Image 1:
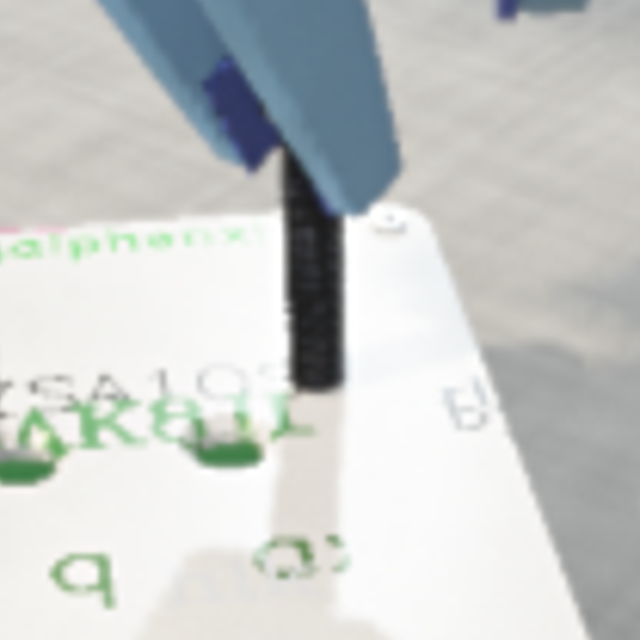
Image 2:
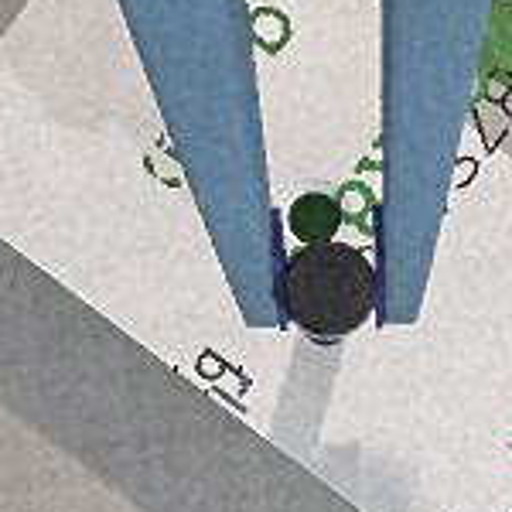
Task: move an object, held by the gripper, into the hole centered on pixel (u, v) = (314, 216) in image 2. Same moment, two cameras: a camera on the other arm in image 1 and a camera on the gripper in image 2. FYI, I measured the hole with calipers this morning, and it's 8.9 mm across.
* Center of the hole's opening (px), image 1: (229, 441)
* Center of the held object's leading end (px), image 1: (317, 378)
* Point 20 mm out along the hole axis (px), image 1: (228, 297)
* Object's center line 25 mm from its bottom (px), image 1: (313, 198)
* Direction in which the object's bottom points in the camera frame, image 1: [0.04, 0.86, 0.50]
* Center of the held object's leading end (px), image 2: (325, 322)
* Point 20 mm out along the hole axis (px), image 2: (307, 191)
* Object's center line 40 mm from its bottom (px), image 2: (328, 291)
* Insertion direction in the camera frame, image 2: [0.01, -0.02, 1.00]
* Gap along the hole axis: 0.0003 m
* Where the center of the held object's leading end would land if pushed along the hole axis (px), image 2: (326, 322)
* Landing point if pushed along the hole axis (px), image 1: (317, 380)
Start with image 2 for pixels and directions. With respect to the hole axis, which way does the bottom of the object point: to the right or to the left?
Left
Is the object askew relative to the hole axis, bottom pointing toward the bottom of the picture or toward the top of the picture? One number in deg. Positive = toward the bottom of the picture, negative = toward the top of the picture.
0
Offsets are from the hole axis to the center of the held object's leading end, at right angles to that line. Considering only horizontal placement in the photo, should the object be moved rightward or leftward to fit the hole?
It should be moved leftward.
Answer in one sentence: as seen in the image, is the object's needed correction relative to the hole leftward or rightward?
Its needed correction is leftward.
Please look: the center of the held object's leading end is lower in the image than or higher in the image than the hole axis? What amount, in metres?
Lower, 0.0172 m
